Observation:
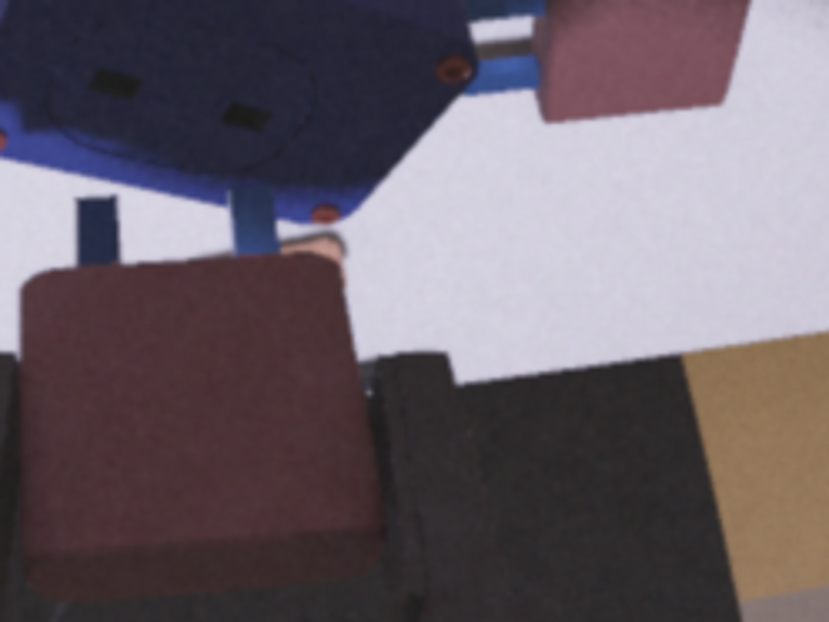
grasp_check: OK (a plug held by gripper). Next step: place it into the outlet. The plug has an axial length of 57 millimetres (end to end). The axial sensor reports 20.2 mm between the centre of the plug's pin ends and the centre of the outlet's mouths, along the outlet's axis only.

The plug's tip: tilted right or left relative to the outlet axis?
Left
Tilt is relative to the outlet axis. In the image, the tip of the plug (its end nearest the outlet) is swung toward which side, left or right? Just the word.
left
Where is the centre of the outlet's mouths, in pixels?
(181, 100)
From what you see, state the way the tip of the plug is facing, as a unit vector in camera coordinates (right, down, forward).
[-0.11, -0.84, 0.53]
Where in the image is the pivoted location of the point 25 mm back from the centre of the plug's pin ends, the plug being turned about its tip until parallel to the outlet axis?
(176, 348)
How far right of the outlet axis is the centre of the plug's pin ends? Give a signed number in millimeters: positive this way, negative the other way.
-1.7
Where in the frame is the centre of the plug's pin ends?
(173, 197)
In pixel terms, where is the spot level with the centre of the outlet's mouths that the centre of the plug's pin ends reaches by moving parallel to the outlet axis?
(171, 92)
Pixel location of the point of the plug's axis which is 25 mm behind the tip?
(185, 344)
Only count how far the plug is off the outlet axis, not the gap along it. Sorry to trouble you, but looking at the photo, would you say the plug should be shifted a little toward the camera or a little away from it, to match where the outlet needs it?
away
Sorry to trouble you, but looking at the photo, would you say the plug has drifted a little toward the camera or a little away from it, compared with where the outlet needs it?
toward
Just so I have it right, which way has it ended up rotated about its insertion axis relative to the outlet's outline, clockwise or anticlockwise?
Anticlockwise
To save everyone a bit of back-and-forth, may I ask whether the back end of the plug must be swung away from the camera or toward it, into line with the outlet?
Away
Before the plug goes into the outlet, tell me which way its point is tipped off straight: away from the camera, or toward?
Away
